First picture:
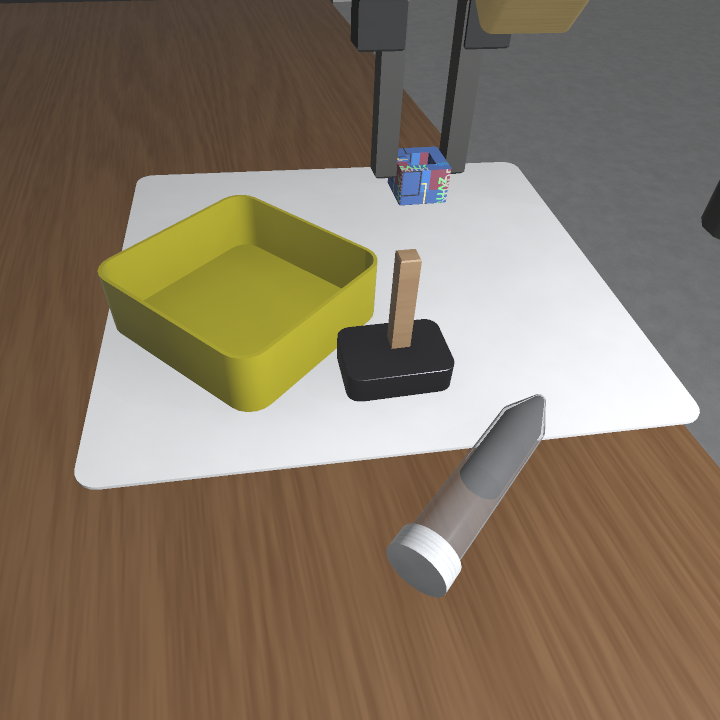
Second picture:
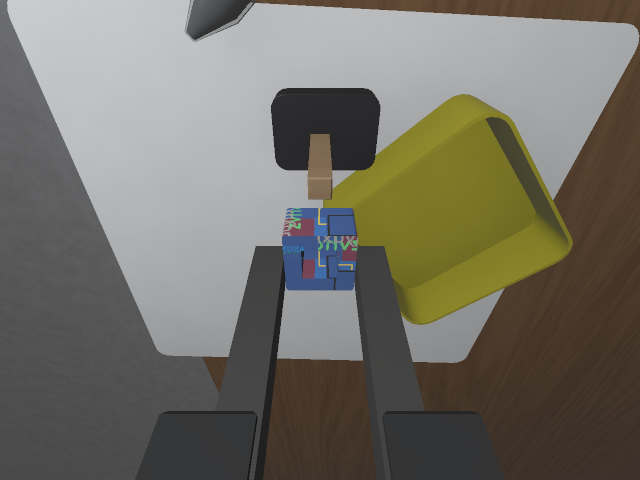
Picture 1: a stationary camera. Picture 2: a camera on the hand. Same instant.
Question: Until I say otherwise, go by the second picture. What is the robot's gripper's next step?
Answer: It's lined up and straight, so slide it straight on.
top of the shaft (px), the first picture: [408, 254]
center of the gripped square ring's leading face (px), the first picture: [416, 192]
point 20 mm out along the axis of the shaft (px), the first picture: [412, 223]
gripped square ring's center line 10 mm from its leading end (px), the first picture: [418, 173]
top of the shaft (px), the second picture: [320, 189]
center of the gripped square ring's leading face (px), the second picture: [320, 234]
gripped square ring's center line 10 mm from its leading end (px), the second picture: [320, 250]
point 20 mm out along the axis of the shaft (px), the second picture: [320, 210]
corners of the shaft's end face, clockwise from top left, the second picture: [309, 179], [331, 179], [330, 198], [309, 198]
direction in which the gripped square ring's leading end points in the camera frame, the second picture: [0.00, -0.60, 0.80]
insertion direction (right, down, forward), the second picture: [0.00, -0.59, 0.80]
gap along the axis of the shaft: 38 mm
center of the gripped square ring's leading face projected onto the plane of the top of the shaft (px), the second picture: [320, 189]
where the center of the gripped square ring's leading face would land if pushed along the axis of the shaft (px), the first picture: [408, 254]
